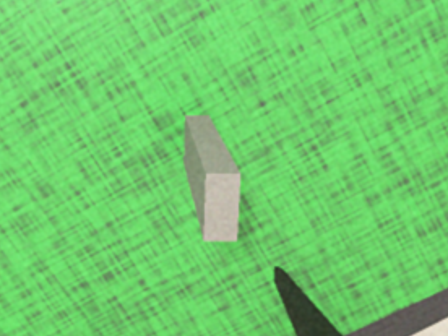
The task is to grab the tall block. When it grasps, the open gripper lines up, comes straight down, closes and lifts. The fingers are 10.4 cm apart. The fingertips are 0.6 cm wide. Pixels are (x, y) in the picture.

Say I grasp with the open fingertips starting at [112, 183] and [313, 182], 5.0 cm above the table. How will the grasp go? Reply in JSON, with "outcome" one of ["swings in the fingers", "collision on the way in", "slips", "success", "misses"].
{"outcome": "success"}
